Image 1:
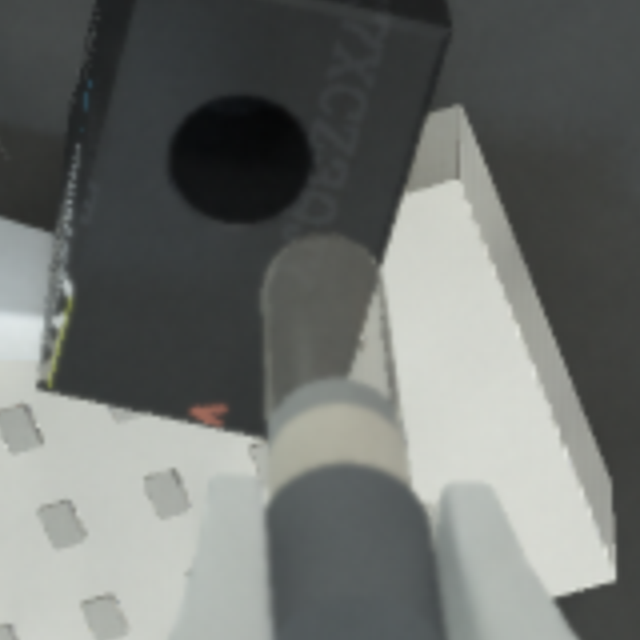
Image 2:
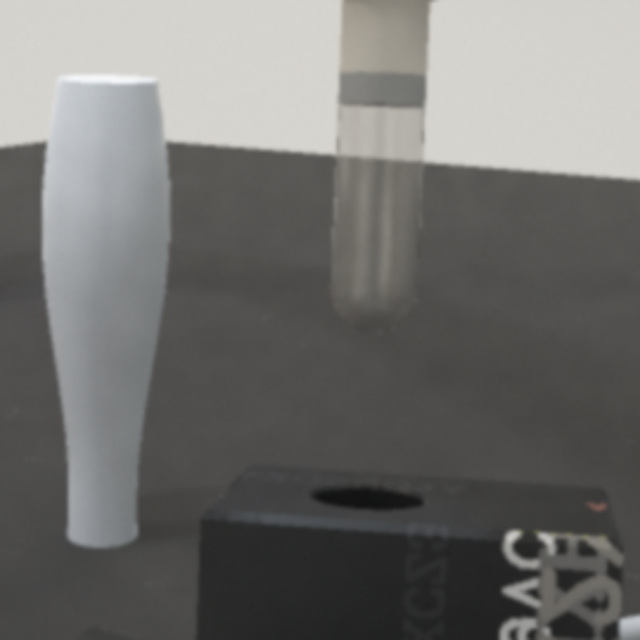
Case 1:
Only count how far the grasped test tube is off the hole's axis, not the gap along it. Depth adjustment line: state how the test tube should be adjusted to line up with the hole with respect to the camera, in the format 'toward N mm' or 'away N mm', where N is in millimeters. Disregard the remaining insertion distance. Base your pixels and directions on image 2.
toward 5.3 mm
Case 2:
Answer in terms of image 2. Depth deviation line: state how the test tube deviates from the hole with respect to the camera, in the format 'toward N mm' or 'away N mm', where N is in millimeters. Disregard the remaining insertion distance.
away 5.3 mm
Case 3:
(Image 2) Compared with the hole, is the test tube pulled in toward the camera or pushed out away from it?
Pushed out
